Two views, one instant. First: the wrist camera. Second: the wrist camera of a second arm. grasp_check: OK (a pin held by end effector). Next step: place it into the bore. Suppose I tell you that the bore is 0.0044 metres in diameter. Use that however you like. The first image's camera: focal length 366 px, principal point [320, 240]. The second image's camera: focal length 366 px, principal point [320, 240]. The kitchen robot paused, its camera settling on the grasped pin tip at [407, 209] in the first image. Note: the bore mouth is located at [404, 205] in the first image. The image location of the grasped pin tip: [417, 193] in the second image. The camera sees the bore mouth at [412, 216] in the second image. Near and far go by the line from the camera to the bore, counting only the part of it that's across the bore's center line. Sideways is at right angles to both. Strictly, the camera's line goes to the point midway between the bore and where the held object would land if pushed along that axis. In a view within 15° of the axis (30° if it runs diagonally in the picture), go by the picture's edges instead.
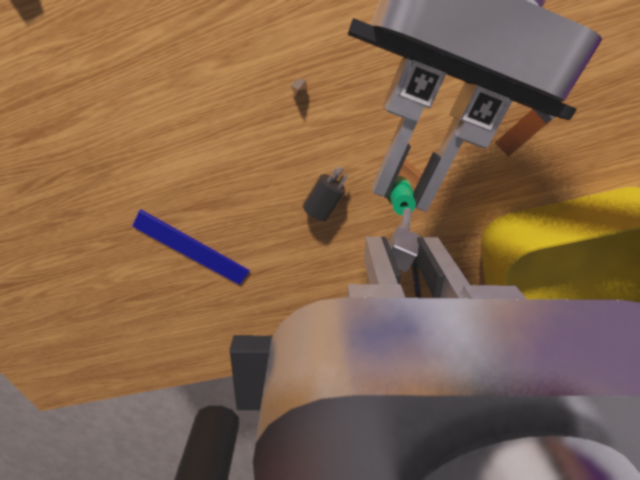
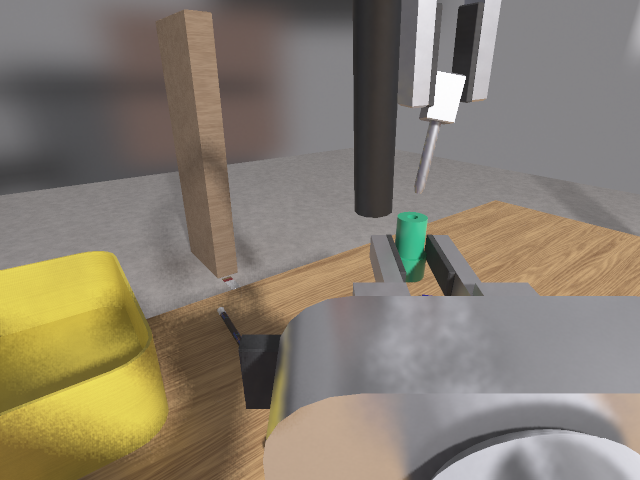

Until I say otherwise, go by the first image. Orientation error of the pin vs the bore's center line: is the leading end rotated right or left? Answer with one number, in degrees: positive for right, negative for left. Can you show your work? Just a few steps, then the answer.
Leading end at [407, 209]
30 mm back along its center line: [402, 242]
If it were straight, that would be at [419, 238]
The difference has a component of 16.6 px left
At about 2.38 px/mm, that's 16.6 / 2.38 = 7.0 mm
Its rear end leans asin(7.0 / 30) = 13° that way, so its leading end points right
Answer: 13
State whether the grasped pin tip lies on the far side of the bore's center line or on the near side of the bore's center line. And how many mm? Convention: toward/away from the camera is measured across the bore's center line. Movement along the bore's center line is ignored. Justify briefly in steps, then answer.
The first image: leading end at [407, 209], bore at [404, 205]
The second image: leading end at [417, 193], bore at [412, 216]
Let g be the gap along the axis, d the offset away from the first image's camera, and s the offset to the right in the first image
s ≈ 0.9 mm
In the first image it looks 2.8 mm out along the axis: 0.42 g + 0.91 d - 0.01 s = 2.8
In the second image it looks 9.3 mm out along the axis: 0.94 g + 0.18 d - 0.3 s = 9.3
Solving: g = 10.5 mm, d = -1.8 mm
Answer: near side, 1.8 mm
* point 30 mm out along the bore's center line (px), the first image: [413, 231]
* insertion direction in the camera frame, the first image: [0.05, -0.47, 0.88]
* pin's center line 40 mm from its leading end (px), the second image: [445, 83]
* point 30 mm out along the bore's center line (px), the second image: [421, 140]
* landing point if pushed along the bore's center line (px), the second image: [415, 218]
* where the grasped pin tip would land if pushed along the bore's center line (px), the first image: [404, 201]
